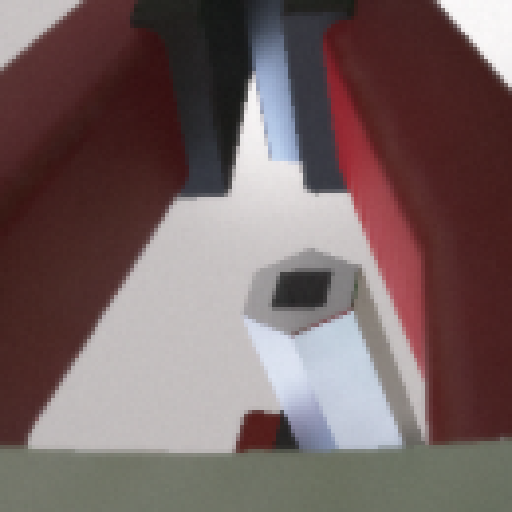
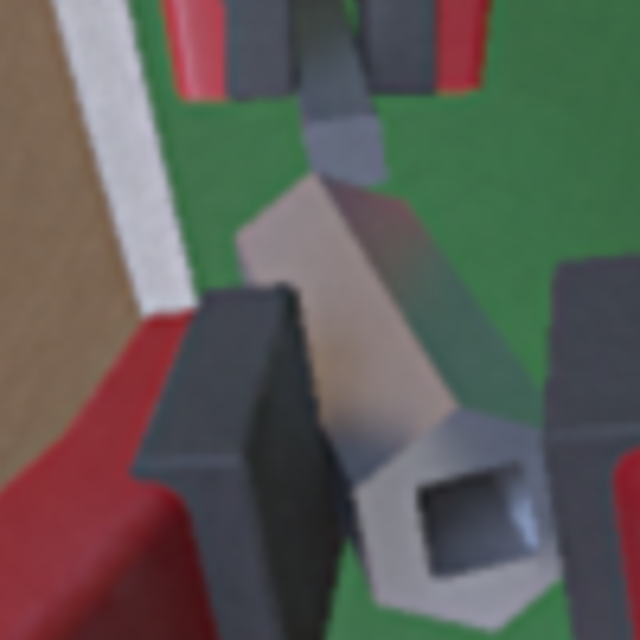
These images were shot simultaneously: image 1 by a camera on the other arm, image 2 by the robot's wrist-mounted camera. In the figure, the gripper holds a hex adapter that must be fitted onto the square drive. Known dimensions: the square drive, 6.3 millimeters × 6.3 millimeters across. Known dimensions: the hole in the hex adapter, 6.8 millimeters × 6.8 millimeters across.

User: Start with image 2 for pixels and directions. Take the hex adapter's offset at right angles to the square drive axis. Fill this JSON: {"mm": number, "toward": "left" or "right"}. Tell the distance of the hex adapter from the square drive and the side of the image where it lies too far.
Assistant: {"mm": 3.4, "toward": "left"}
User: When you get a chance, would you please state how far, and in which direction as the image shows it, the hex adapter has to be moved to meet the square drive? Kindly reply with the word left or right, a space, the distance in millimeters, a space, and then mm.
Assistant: right 3.4 mm
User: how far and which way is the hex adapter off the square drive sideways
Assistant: 3.4 mm left
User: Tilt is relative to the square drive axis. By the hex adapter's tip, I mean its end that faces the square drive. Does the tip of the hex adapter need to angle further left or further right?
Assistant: Further right
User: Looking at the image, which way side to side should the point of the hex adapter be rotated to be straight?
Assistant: Right
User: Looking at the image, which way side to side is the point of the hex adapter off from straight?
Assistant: Left
